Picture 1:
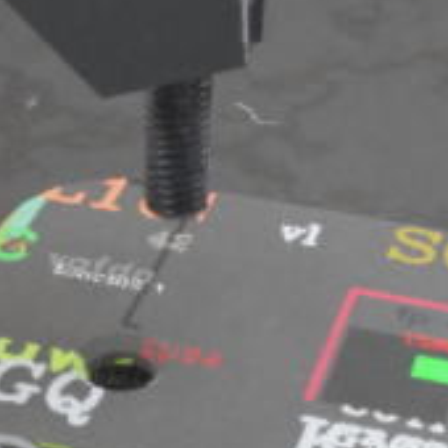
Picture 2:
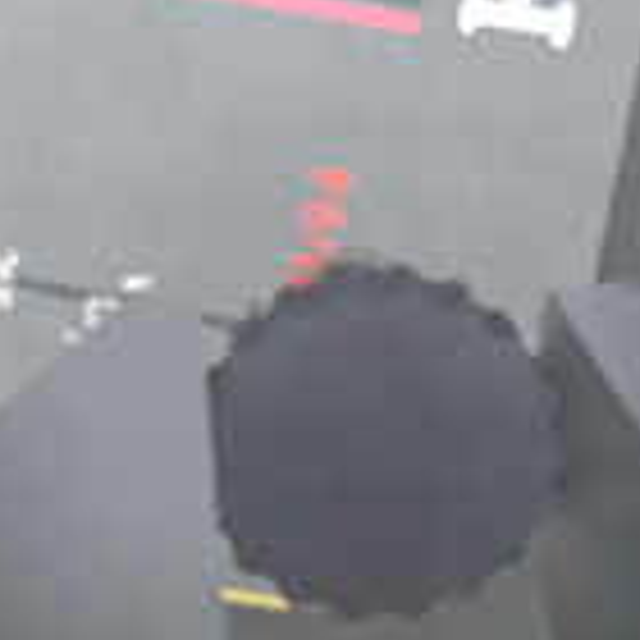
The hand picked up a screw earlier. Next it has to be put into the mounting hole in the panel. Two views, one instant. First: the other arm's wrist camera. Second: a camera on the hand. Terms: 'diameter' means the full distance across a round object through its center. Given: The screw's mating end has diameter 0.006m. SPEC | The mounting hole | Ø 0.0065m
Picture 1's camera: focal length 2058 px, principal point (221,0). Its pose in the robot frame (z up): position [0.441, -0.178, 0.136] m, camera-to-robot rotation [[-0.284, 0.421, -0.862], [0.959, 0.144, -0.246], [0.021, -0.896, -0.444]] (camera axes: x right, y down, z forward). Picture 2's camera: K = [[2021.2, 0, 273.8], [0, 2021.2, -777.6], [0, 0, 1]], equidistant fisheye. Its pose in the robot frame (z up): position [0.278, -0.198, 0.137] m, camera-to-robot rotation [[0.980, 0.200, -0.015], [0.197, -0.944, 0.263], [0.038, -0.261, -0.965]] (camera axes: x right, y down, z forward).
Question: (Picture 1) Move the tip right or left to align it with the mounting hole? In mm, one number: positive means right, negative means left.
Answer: -5.0
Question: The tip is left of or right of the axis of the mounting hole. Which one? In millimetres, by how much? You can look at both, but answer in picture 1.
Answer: right, 5.0 mm
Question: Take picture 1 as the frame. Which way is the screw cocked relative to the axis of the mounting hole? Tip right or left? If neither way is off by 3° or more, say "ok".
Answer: ok
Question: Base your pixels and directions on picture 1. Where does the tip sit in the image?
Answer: (176,204)
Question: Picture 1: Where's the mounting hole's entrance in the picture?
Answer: (120,361)
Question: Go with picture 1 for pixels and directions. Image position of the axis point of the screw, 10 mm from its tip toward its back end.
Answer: (178,105)
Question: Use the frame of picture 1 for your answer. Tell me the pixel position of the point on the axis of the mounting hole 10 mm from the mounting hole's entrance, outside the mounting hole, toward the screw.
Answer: (120,271)
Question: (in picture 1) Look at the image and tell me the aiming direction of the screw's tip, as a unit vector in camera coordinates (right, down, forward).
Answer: [-0.03, 0.91, 0.42]
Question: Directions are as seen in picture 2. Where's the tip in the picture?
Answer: (355,316)
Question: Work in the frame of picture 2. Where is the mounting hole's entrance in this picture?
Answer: (353,318)
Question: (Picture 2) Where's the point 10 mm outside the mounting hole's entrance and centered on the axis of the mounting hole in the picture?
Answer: (368,368)
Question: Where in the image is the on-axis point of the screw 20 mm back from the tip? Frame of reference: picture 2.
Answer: (377,446)
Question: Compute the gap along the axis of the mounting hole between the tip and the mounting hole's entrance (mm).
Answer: 16.6 mm
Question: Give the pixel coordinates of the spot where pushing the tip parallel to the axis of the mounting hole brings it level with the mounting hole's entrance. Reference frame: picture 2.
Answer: (332,239)
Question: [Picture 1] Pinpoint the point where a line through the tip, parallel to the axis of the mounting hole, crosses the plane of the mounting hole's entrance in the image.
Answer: (174,357)
